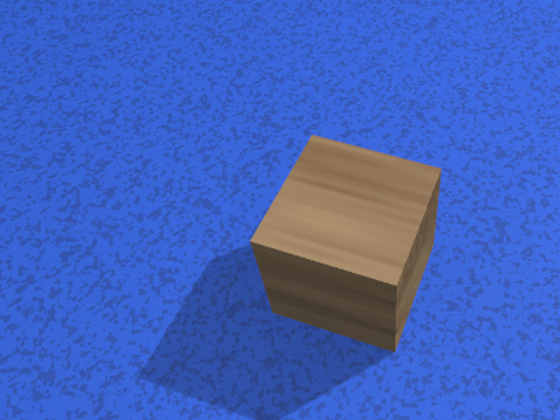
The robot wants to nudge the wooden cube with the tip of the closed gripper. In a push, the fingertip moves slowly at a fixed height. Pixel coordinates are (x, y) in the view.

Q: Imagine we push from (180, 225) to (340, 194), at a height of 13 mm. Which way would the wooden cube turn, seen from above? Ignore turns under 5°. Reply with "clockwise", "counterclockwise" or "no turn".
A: clockwise

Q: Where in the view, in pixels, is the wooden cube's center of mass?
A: (353, 243)

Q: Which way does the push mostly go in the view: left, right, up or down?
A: right
